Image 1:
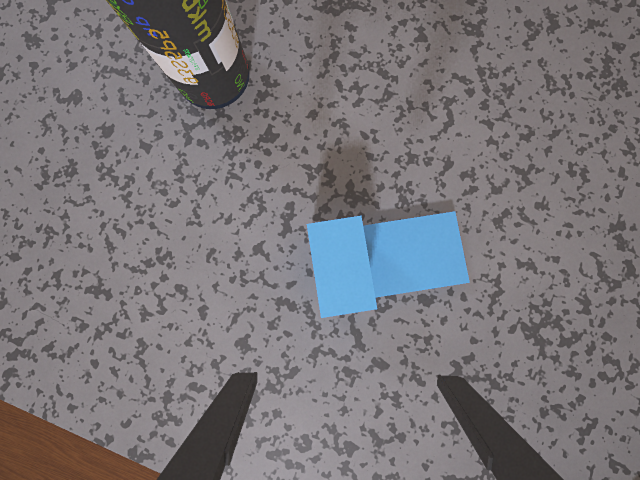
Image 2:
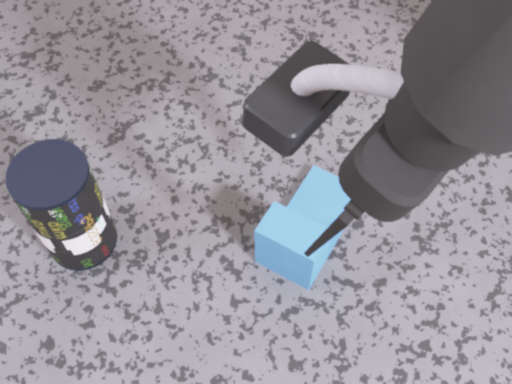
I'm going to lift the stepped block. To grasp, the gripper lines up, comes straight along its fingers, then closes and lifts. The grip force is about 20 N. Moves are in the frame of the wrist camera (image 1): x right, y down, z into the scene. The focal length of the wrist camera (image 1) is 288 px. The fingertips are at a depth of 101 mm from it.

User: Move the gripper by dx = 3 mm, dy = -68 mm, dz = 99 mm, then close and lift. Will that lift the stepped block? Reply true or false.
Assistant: false

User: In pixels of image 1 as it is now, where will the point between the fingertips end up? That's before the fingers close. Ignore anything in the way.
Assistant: (338, 211)
